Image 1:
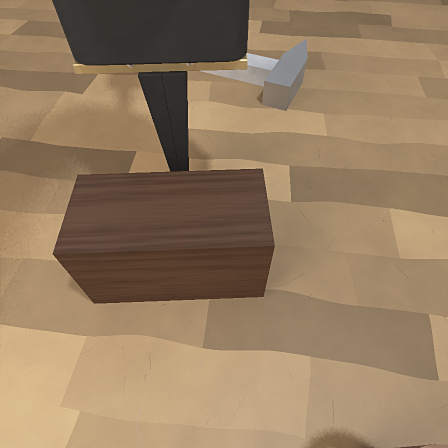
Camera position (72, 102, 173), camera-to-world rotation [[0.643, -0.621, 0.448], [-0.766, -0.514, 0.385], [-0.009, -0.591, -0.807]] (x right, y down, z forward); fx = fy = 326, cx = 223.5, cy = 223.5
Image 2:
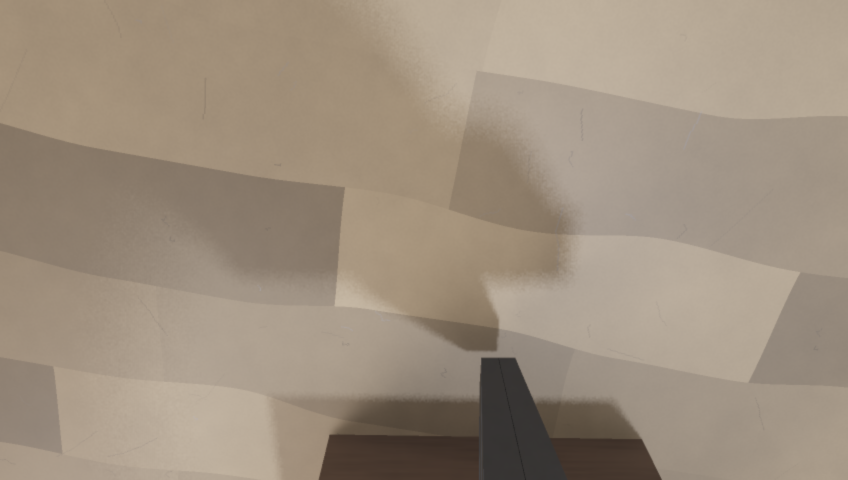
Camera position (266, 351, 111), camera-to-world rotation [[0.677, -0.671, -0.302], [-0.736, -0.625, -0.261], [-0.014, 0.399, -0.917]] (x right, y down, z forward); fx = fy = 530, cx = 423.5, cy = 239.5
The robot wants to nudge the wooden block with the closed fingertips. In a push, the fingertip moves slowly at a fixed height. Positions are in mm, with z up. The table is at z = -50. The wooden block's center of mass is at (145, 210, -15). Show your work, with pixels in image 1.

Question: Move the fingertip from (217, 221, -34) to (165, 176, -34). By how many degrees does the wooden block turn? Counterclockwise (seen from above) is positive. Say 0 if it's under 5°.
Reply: Center of mass: (175, 238)
Path: (228, 190) to (230, 259)
Looking along the push, its line passes 39 mm left of the center of mass.
Pushing on the left turns it clockwise.
Answer: -33
